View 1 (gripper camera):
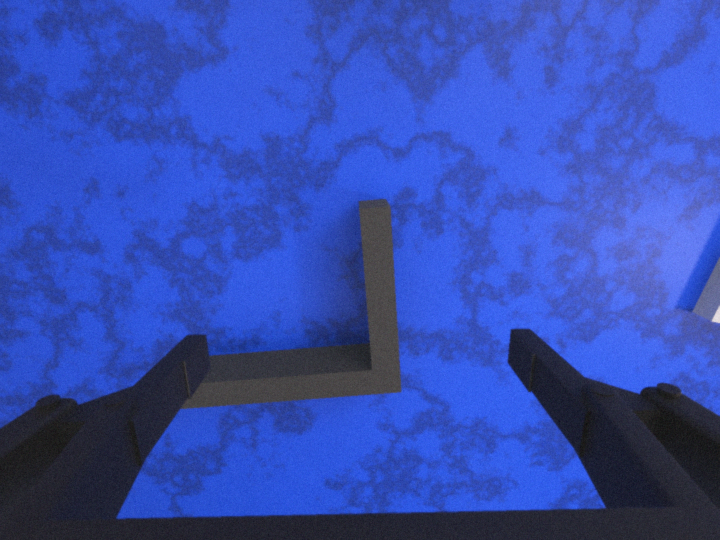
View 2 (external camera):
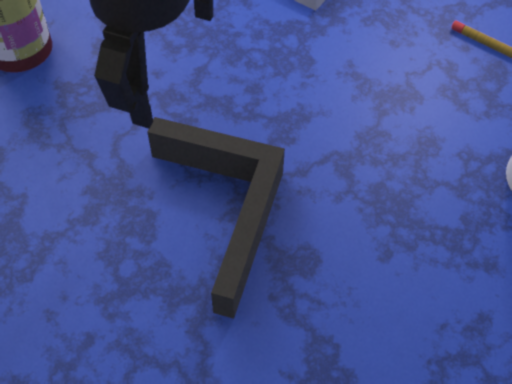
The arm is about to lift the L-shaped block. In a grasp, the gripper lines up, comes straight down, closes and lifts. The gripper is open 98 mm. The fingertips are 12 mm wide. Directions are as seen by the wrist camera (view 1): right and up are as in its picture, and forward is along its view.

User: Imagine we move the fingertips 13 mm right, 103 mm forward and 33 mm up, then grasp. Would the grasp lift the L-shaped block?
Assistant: Yes.

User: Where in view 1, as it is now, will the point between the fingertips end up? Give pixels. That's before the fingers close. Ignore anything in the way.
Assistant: [381, 257]
